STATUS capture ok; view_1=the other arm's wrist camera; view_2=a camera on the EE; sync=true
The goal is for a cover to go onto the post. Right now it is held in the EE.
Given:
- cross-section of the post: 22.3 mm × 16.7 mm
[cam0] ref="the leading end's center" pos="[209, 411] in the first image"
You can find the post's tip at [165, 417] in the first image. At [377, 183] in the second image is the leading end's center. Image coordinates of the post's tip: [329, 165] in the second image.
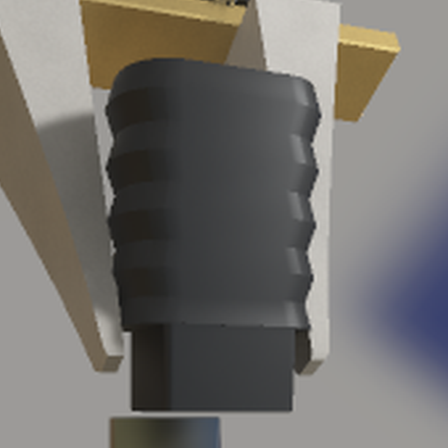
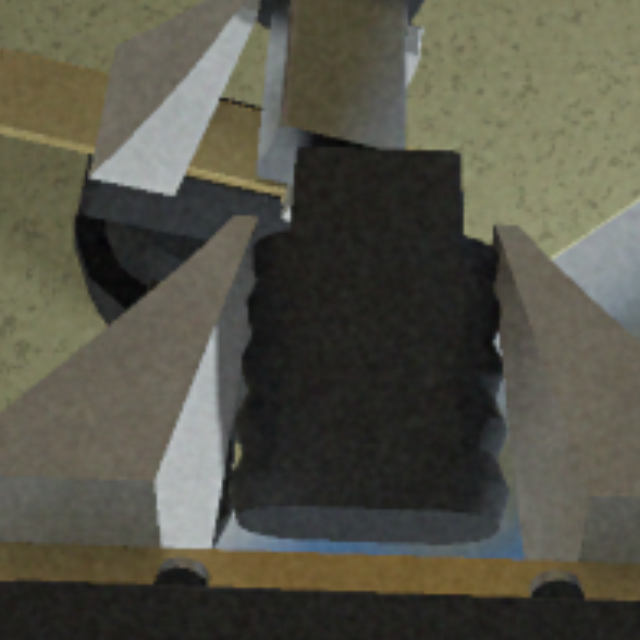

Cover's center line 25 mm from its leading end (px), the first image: [211, 282]
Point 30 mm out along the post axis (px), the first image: [165, 261]
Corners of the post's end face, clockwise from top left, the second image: [281, 124], [408, 155], [372, 202], [253, 175]
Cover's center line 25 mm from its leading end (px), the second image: [373, 313]
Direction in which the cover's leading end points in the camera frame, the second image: [0.03, -0.88, 0.48]
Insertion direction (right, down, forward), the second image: [0.03, -0.88, 0.48]
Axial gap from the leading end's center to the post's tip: 1.1 mm
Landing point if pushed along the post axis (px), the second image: [377, 178]
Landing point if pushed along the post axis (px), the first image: [209, 417]

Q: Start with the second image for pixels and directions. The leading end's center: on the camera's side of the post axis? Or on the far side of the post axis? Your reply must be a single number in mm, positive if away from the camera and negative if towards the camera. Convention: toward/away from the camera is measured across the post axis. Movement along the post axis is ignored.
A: 3.2

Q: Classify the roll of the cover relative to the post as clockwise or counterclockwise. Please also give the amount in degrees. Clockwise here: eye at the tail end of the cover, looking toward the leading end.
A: Counterclockwise, 20°

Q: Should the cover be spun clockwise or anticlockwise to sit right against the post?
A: clockwise

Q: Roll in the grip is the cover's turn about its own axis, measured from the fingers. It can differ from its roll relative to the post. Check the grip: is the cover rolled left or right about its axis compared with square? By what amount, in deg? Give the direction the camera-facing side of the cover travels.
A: 0°

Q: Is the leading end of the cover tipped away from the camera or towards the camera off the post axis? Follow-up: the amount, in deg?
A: 0°
